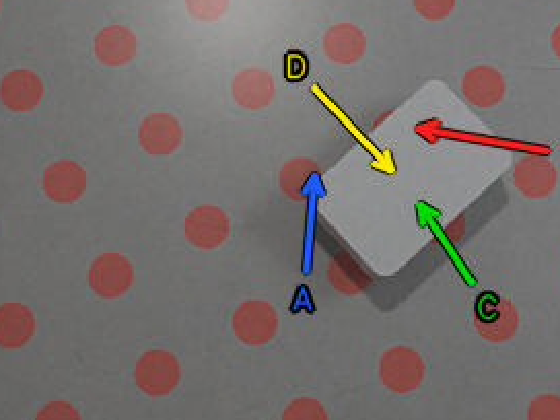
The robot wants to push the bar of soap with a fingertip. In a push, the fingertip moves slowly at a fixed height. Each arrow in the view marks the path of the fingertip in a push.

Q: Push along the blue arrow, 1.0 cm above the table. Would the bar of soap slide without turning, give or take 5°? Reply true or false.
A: false

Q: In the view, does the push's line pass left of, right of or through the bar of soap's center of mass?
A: Left of it

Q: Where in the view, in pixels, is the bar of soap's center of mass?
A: (406, 181)
